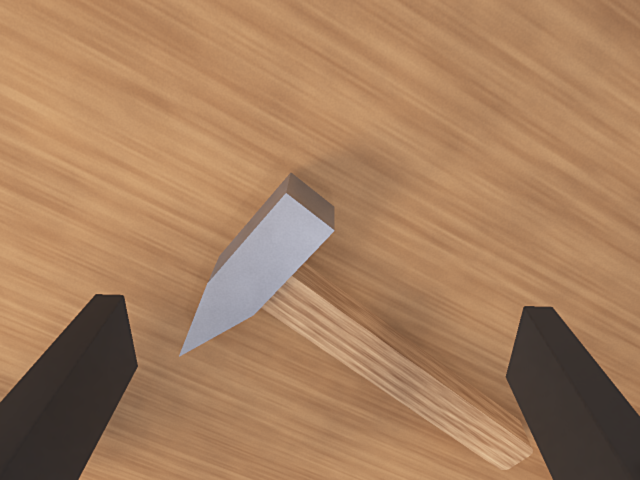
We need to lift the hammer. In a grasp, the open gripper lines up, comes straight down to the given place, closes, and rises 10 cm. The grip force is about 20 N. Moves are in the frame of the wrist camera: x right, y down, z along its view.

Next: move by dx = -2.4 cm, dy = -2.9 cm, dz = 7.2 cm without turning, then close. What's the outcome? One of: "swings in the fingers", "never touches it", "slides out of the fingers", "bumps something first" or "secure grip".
secure grip
